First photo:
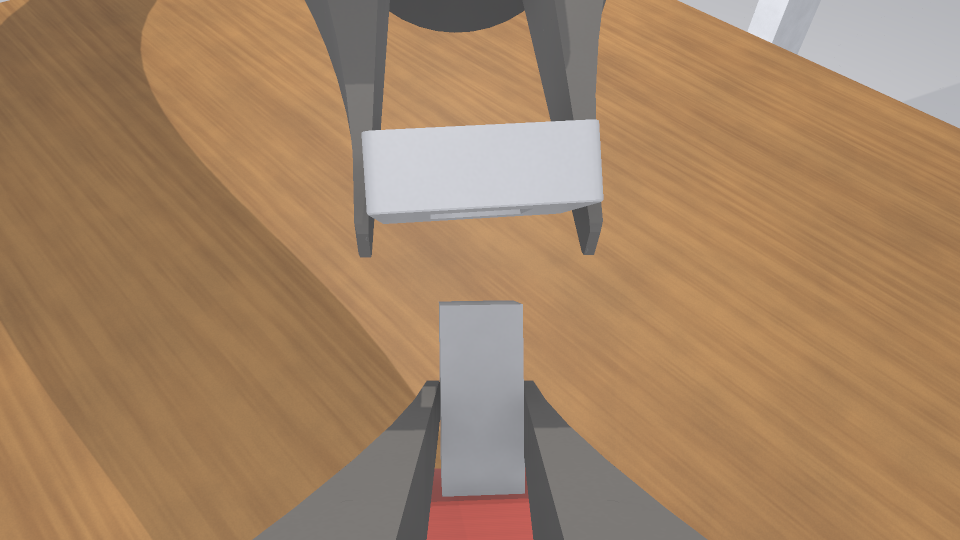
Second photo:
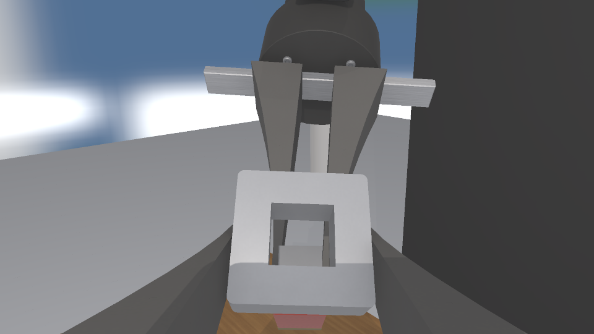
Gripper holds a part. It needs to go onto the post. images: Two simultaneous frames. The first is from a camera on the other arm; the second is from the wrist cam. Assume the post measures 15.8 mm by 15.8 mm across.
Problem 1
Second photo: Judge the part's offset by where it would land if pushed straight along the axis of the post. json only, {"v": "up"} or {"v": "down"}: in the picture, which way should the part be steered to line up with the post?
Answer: {"v": "down"}

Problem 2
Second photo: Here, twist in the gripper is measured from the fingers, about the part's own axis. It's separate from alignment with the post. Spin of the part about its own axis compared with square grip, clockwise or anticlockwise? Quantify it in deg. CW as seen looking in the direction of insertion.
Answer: 0°

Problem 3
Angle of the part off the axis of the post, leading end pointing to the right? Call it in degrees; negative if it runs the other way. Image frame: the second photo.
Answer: -3

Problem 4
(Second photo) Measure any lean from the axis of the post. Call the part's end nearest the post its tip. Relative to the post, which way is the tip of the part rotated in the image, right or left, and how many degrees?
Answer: Left, 3 degrees

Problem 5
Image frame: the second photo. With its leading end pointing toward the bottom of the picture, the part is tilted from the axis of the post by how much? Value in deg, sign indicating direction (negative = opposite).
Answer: 1

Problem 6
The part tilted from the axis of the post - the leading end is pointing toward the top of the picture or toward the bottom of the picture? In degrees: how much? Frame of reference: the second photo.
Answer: 1° down

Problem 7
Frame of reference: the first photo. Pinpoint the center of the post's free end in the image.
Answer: [478, 302]

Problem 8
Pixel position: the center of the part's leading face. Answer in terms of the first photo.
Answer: [478, 214]

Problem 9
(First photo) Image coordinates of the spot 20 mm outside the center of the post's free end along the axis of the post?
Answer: [477, 203]

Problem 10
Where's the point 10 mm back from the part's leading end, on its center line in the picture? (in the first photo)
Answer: [475, 163]

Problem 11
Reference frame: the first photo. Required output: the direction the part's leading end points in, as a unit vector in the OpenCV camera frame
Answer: [0.06, 1.00, 0.03]

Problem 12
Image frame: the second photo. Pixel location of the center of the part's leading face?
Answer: [299, 248]

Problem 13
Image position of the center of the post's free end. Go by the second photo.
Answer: [300, 267]

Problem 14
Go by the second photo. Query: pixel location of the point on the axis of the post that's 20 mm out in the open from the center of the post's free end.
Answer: [300, 251]

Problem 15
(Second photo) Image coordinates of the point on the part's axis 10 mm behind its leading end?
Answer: [301, 238]

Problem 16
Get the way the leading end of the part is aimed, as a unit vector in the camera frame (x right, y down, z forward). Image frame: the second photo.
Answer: [-0.05, 0.47, 0.88]

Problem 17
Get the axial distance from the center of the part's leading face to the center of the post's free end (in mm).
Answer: 17.7

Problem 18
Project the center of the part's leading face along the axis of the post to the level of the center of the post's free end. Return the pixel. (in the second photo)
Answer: [299, 262]

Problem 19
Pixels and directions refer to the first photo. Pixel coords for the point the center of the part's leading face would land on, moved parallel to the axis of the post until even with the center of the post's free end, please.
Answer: [480, 303]
